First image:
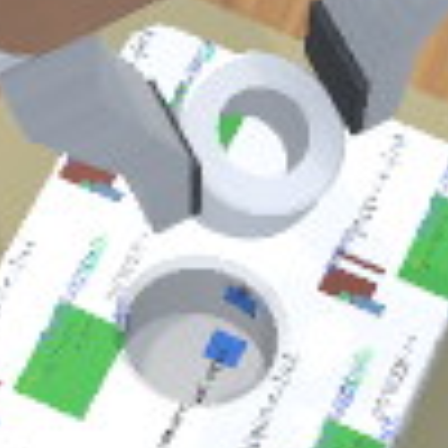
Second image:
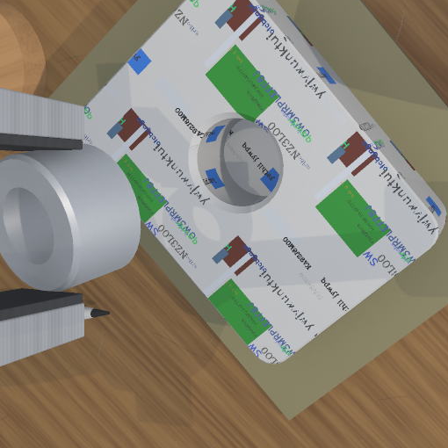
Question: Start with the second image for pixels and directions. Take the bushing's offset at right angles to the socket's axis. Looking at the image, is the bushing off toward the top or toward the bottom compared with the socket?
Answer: It's off toward the bottom of the image.
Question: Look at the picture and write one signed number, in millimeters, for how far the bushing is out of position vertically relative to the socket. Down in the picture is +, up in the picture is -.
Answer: +0.9 mm
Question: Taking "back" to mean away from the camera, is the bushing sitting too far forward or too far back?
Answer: too far back
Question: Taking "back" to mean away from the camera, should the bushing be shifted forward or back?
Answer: forward
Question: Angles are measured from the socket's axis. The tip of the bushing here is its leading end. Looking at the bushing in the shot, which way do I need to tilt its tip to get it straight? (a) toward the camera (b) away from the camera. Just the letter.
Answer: b
